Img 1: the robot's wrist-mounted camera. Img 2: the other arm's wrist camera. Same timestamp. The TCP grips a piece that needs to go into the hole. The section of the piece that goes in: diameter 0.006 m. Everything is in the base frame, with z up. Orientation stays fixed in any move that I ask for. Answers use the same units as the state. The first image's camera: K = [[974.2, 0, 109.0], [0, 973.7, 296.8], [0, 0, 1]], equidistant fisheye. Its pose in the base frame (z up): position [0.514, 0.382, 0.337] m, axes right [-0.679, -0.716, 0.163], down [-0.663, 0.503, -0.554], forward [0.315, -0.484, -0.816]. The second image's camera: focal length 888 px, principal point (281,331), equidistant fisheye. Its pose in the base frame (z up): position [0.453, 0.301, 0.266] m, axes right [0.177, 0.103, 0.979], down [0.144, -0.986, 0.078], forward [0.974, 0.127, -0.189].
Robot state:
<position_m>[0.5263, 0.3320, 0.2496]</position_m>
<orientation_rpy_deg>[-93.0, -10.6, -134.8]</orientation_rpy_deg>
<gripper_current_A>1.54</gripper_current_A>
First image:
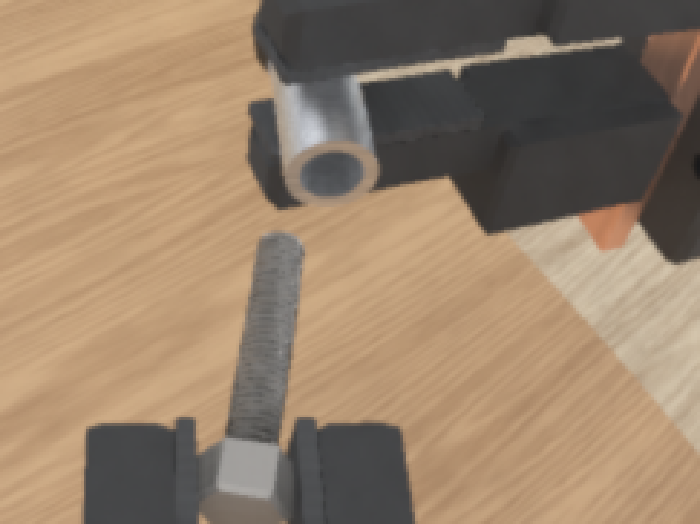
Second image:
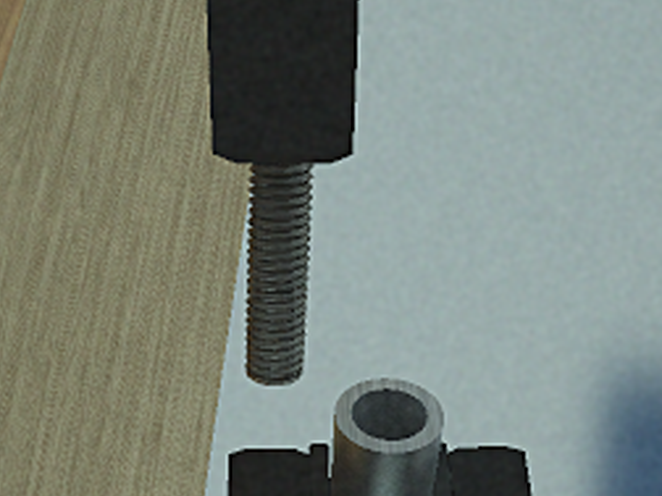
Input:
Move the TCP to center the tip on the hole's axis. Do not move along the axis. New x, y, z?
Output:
[0.5250, 0.3298, 0.2616]
